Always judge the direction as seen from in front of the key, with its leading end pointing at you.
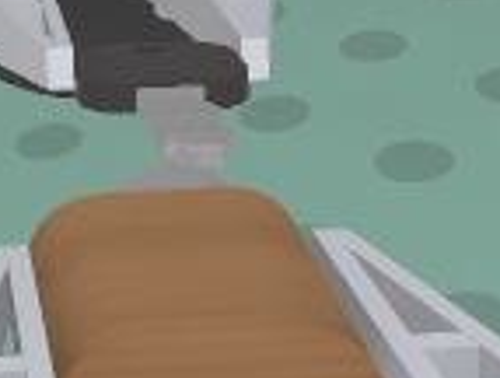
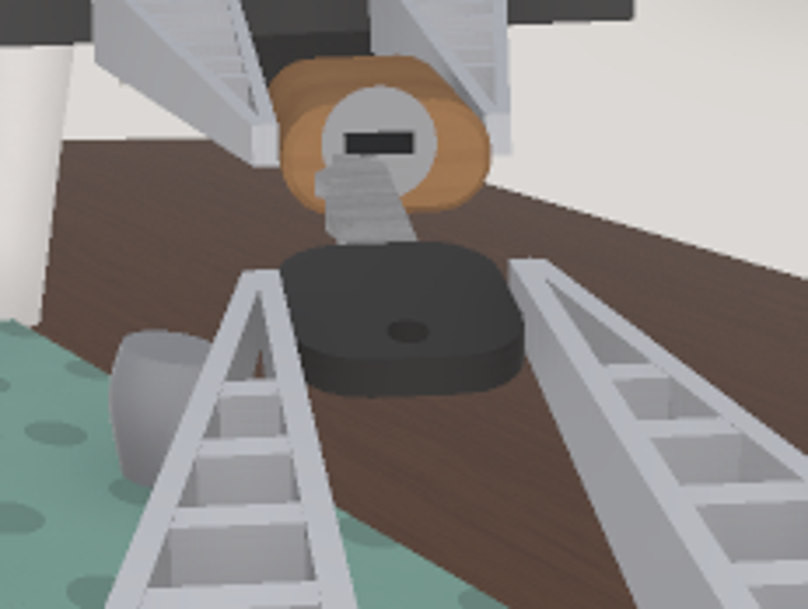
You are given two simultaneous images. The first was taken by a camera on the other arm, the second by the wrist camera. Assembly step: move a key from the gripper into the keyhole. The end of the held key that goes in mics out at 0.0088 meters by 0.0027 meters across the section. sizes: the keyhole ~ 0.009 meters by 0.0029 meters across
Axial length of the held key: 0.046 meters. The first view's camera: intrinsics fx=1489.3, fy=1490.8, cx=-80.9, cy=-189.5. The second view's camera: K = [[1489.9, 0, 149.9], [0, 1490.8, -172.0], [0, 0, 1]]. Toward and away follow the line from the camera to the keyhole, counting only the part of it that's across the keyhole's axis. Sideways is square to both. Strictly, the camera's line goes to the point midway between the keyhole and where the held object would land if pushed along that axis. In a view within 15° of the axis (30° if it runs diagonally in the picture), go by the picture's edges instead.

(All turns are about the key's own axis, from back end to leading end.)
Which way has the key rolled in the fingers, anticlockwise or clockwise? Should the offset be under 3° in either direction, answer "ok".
ok
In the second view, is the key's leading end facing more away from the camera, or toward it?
Away
